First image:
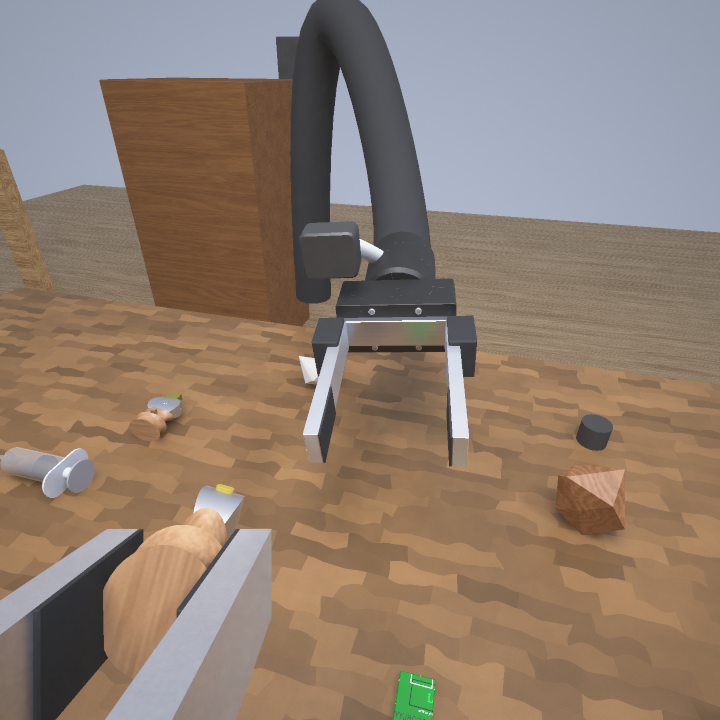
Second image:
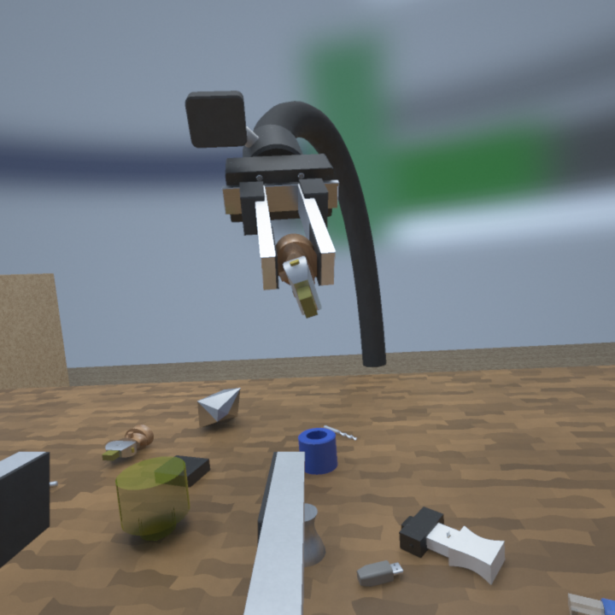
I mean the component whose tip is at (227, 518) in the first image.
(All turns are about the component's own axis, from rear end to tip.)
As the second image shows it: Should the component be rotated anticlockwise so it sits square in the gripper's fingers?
no
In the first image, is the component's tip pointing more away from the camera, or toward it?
away
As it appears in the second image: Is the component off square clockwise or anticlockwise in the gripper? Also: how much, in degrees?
16° anticlockwise
